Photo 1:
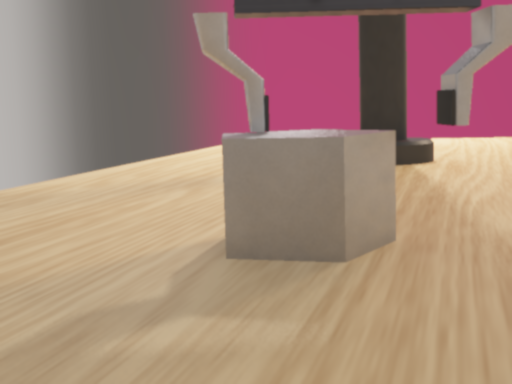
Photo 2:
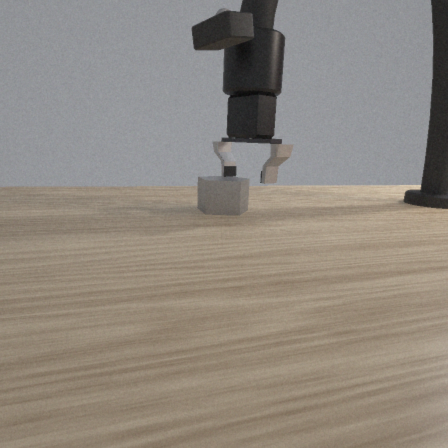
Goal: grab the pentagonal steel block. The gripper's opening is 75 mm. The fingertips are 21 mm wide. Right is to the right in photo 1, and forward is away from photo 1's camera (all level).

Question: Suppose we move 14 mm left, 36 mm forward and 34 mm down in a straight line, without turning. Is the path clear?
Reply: No.
